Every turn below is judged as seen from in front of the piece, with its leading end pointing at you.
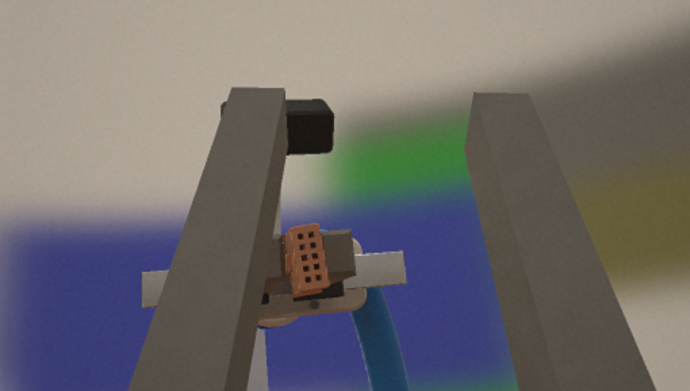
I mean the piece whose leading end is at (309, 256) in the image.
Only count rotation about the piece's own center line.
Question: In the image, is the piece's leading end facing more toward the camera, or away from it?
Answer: toward
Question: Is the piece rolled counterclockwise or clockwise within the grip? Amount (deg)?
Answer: 5° counterclockwise
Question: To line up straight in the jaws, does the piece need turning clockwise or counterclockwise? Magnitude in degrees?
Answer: 5° clockwise
